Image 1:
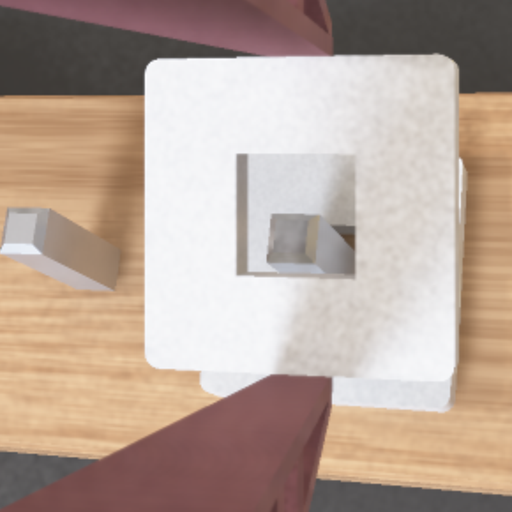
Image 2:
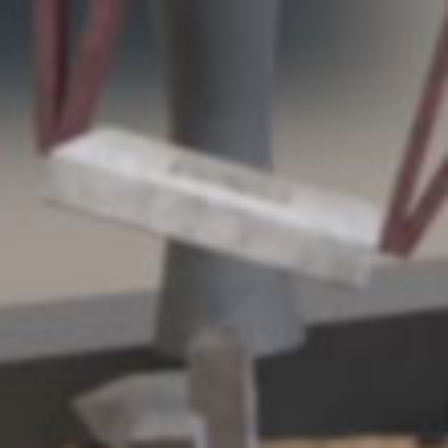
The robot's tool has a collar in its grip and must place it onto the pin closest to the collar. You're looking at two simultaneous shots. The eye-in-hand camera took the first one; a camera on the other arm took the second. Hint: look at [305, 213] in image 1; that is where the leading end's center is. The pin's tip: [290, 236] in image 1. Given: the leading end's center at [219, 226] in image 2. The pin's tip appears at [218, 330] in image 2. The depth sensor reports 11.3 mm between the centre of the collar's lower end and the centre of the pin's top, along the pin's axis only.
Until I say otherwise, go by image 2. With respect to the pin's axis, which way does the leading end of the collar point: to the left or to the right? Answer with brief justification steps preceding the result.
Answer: Leading end at [219, 226]
10 mm back along its center line: [243, 143]
If it were straight, that would be at [215, 140]
The difference has a component of 27.6 px to the right
At about 8.82 px/mm, that's 27.6 / 8.82 = 3.1 mm
Its back end leans asin(3.1 / 10) = 18° that way, so its leading end points to the left
So: Left

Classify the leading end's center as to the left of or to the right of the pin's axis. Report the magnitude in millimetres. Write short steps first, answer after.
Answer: Leading end at [219, 226], pin at [218, 330]
Gap along the axis ≈ 11.3 mm
Pushed straight on, it lands at [223, 321]
Its miss has a component of 5.1 px to the right
Scale that way ≈ 8.83 px/mm
Offset = 5.1 / 8.83 = 0.6 mm
So: Right, 0.6 mm

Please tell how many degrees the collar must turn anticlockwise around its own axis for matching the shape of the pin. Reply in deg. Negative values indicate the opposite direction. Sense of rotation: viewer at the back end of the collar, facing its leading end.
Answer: -1

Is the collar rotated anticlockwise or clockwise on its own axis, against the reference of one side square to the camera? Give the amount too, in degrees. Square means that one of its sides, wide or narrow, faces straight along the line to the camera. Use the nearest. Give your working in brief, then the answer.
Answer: Across its leading end, its midline runs from [67, 182] to [369, 269]
Square to the camera, that would run from [65, 183] to [369, 267]
So it's rolled about 4° clockwise
So: Clockwise, 4°

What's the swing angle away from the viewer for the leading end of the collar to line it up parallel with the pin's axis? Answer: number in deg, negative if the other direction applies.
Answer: 0

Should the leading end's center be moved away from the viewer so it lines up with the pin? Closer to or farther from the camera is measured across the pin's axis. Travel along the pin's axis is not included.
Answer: No

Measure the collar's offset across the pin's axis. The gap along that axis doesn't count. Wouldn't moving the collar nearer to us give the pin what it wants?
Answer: Yes
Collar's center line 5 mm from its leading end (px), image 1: [295, 215]
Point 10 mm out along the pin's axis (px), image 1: [268, 216]
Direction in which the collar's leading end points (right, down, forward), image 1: [0.24, 0.00, 0.97]
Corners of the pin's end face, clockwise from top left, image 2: [202, 327], [240, 326], [235, 334], [197, 335]
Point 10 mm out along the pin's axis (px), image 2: [215, 244]
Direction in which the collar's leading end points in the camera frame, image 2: [-0.29, 0.96, 0.06]
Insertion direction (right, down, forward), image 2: [0.02, 0.99, 0.13]
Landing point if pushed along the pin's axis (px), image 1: [328, 236]
